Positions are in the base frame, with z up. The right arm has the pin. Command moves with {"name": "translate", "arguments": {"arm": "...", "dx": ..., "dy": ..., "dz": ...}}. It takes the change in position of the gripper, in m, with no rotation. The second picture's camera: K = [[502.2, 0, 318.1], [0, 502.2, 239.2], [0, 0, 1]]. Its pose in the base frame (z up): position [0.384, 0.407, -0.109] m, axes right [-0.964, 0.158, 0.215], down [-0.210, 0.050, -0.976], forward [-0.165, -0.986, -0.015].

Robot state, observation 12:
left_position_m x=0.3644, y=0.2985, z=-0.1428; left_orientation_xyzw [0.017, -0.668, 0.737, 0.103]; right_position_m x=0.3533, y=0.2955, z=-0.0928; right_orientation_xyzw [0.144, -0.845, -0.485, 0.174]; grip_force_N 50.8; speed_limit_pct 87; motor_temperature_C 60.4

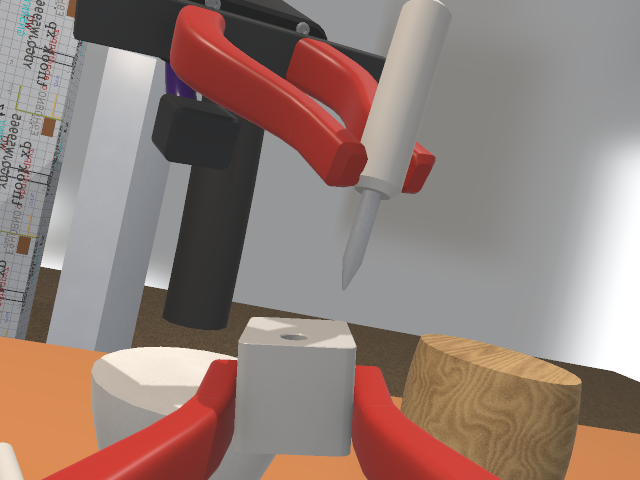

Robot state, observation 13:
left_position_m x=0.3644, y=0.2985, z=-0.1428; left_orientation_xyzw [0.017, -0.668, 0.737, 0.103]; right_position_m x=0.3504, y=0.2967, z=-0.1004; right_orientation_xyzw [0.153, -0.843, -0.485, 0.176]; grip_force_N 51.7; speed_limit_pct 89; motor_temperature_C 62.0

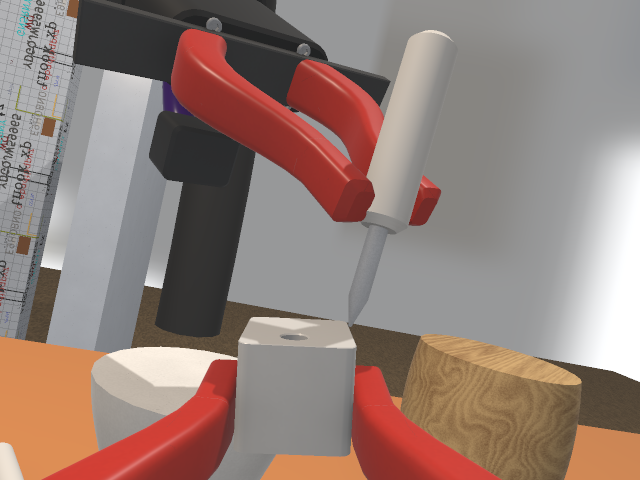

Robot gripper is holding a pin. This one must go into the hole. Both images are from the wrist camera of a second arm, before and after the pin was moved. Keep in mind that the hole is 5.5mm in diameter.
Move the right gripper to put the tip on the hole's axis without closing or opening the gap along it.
{"name": "translate", "arguments": {"arm": "right", "dx": 0.0131, "dy": 0.0090, "dz": -0.0022}}
